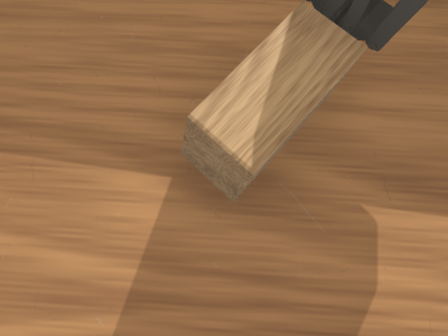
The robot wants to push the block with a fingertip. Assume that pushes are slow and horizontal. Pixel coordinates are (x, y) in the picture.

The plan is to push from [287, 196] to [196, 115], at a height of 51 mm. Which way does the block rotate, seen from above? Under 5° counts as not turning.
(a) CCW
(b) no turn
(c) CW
c
